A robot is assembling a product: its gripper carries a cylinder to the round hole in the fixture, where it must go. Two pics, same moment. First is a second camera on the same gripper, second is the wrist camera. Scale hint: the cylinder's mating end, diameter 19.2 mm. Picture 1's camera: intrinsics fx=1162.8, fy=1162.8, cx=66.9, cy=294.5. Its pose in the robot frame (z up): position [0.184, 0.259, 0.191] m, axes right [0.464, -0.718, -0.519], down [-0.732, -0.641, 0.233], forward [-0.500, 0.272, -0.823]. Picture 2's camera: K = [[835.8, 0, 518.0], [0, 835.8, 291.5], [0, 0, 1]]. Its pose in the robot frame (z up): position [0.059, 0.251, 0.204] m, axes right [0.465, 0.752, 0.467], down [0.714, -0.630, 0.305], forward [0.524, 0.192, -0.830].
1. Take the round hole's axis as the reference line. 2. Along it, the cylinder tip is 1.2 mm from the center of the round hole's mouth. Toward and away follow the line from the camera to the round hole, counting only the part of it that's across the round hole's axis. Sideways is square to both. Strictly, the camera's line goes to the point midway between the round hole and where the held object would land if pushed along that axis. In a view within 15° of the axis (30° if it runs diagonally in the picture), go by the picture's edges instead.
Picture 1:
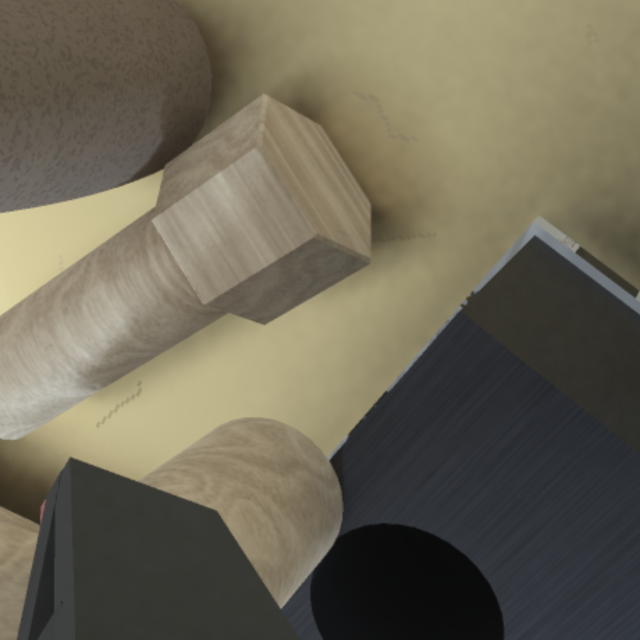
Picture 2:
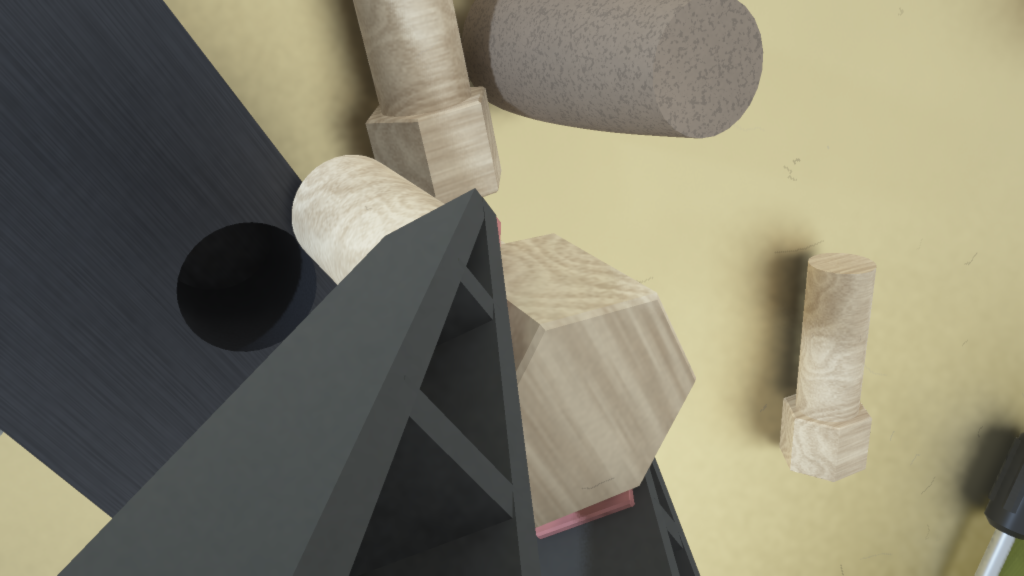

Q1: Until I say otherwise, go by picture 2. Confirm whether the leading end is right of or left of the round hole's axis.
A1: right
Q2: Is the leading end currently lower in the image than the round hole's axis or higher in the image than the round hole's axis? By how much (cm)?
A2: higher, 1.09 cm
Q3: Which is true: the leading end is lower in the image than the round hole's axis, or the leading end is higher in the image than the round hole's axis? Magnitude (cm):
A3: higher, 1.09 cm
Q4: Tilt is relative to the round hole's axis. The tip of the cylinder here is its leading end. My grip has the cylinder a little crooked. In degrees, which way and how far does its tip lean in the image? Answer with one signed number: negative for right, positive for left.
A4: 4°
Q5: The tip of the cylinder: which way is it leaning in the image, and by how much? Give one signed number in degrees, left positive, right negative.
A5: 4°
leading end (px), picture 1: [261, 497]
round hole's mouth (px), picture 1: [403, 614]
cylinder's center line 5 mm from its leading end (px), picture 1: [247, 510]
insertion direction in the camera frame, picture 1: [0.52, -0.23, 0.82]
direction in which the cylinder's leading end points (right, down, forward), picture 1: [0.47, -0.15, 0.87]
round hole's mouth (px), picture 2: [249, 288]
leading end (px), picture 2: [349, 212]
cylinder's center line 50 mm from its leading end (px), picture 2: [503, 338]
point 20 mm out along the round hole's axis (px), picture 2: [277, 331]
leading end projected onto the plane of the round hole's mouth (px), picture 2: [347, 210]
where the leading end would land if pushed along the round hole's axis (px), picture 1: [265, 493]
